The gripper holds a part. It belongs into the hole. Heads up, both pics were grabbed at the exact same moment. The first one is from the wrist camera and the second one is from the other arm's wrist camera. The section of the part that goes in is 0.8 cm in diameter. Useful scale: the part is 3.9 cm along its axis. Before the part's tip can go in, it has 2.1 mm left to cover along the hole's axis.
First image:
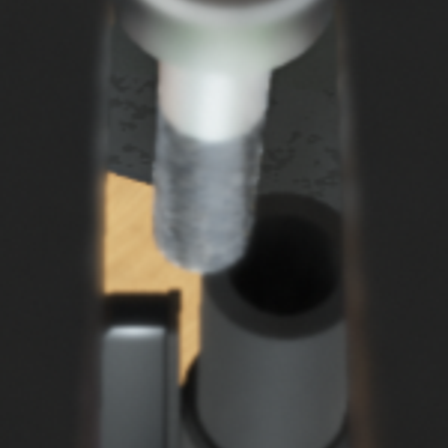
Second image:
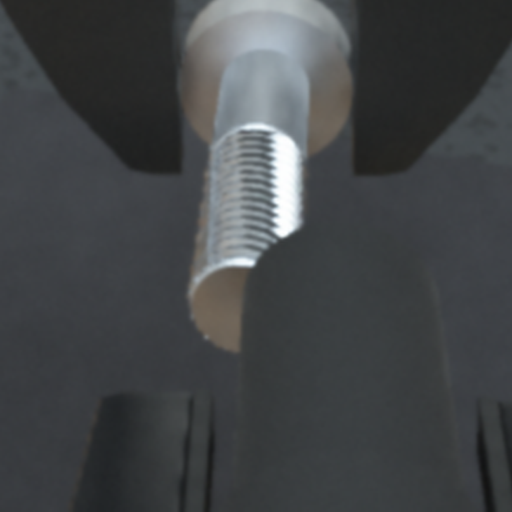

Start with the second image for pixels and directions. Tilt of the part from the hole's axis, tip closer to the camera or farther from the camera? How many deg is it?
0 degrees
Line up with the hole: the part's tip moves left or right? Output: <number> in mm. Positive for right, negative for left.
6.6
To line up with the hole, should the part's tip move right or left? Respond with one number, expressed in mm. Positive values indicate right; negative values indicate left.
6.6
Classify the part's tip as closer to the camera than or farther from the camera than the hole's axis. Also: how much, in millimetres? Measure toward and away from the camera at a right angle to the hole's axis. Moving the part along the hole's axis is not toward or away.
farther, 1.9 mm
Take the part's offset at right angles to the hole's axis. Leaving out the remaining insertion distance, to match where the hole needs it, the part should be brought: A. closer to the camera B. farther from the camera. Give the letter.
A
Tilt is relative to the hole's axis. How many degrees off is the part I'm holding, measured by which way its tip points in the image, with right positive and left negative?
-2°
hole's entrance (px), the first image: [284, 264]
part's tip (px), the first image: [201, 230]
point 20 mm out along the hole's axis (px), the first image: [296, 127]
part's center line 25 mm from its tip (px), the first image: [216, 48]
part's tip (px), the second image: [243, 308]
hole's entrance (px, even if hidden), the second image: [340, 306]
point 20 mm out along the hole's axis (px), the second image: [333, 156]
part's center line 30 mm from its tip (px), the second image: [263, 103]
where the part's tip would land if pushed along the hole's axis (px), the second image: [242, 326]
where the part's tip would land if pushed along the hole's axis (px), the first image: [201, 243]
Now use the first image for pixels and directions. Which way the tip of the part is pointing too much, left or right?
It points too much to the left.
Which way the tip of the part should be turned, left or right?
It should be turned to the right.
